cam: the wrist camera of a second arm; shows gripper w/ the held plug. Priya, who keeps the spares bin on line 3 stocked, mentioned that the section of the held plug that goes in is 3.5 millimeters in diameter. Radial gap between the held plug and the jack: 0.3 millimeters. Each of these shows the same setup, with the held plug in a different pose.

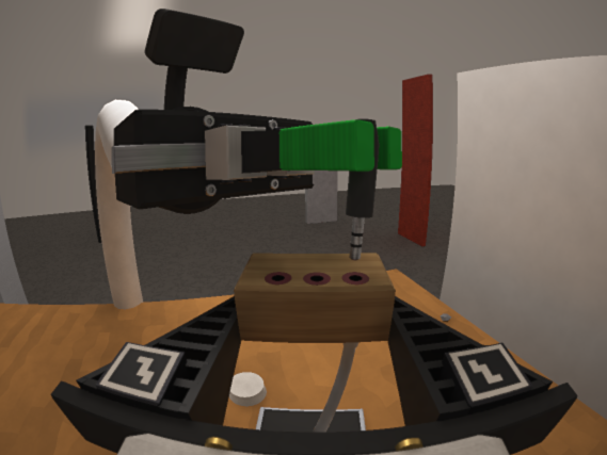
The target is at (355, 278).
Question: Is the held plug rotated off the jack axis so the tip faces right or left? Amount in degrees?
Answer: left, 3°

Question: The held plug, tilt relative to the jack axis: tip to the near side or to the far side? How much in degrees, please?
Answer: near side, 5°
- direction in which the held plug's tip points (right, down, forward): [-0.06, 0.98, 0.18]

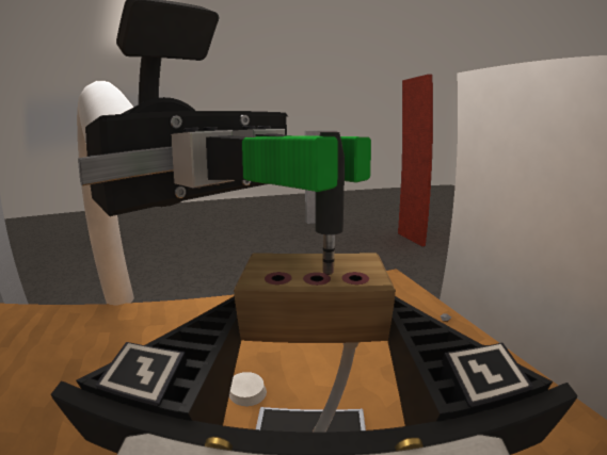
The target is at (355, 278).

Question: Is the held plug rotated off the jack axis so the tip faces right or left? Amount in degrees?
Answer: 0°

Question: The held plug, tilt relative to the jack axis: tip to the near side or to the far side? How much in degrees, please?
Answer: 0°
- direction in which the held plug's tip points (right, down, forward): [0.00, 0.97, 0.25]

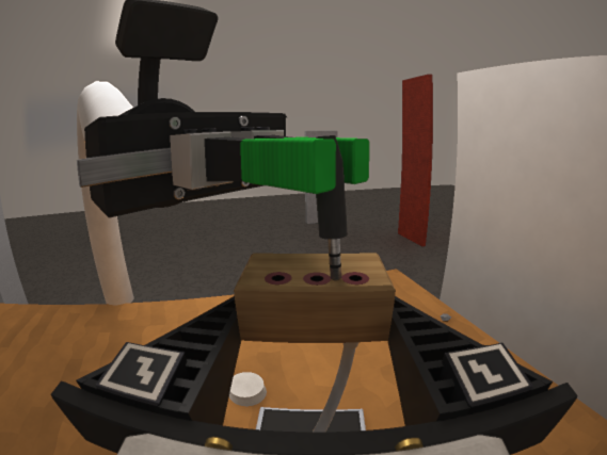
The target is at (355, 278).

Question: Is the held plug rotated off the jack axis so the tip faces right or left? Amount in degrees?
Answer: right, 5°

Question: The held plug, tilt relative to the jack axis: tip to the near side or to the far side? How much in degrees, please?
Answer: near side, 3°
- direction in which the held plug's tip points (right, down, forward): [0.09, 0.98, 0.19]

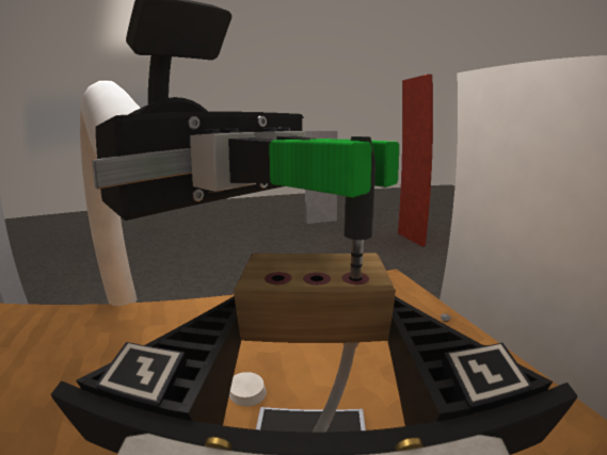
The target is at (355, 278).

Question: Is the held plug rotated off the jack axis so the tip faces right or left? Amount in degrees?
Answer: 0°

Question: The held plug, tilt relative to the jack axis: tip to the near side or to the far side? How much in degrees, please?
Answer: 0°
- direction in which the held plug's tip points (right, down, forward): [0.00, 0.97, 0.25]

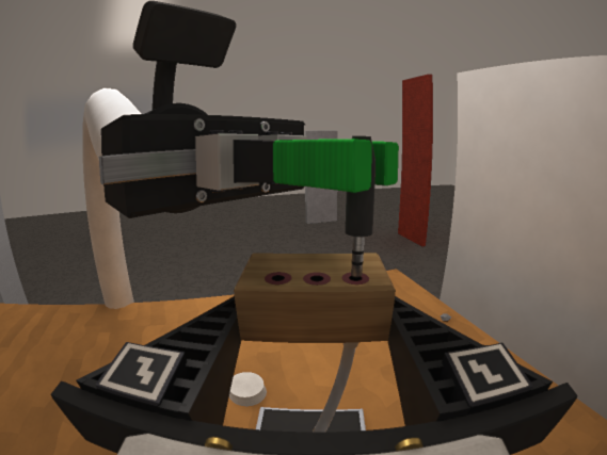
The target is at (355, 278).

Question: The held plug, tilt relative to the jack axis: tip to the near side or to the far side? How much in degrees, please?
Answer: near side, 3°
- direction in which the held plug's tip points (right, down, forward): [0.00, 0.98, 0.20]

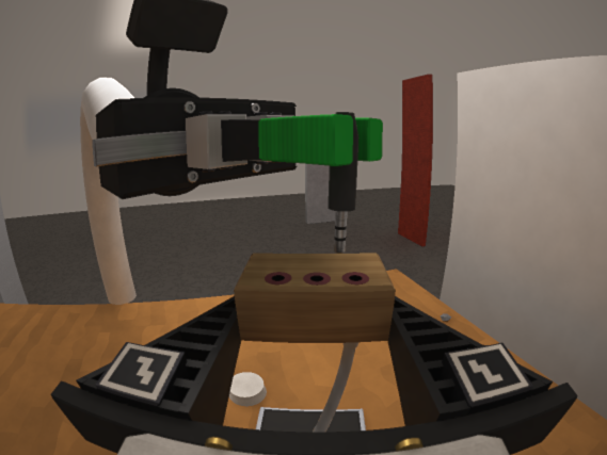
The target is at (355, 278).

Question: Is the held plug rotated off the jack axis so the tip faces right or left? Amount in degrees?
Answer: left, 1°

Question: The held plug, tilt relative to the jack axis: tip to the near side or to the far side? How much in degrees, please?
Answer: near side, 2°
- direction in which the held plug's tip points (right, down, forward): [-0.02, 0.97, 0.22]

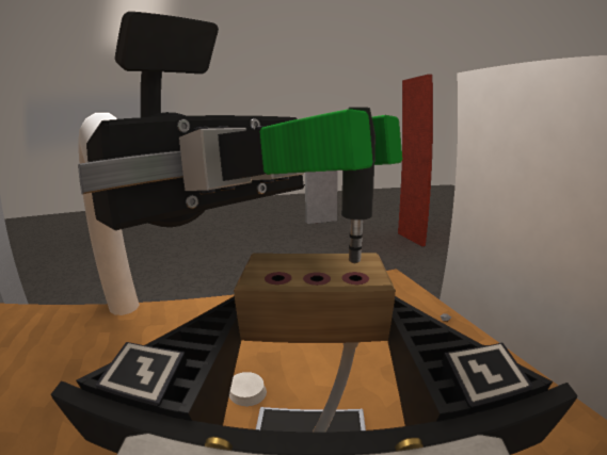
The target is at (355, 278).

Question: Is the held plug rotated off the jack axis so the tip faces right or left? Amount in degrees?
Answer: 0°

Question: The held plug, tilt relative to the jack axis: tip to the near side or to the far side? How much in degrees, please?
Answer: far side, 3°
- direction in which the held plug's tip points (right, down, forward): [0.01, 0.95, 0.30]

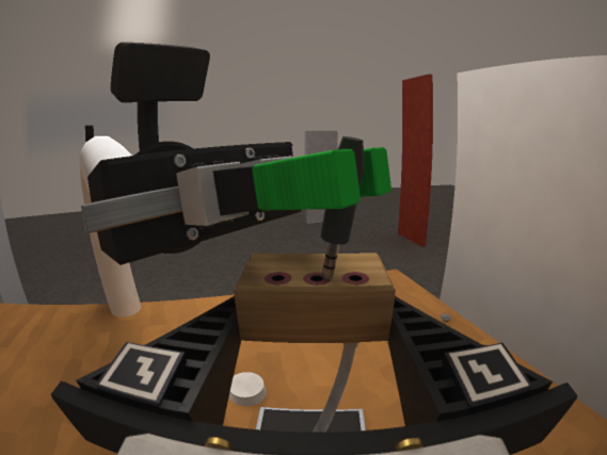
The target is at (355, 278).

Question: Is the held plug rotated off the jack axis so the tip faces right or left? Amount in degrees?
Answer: left, 9°

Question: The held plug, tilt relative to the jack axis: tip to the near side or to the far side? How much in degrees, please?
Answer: far side, 6°
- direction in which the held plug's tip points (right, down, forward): [-0.14, 0.92, 0.36]
